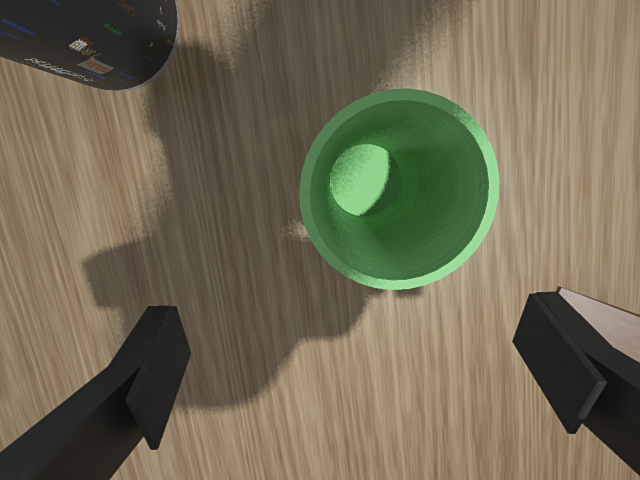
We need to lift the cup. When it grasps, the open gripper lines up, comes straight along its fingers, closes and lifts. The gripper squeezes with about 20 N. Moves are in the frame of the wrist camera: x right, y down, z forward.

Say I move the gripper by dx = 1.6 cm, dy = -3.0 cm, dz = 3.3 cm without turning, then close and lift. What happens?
It's held firmly, and lifts cleanly.

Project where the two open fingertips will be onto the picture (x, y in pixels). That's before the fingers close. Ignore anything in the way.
(255, 238) and (515, 228)

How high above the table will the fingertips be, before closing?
6.8 cm

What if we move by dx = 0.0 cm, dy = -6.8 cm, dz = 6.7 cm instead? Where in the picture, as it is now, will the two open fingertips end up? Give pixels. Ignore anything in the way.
(233, 160) and (447, 153)

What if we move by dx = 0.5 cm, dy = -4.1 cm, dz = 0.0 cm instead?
(201, 202) and (536, 190)
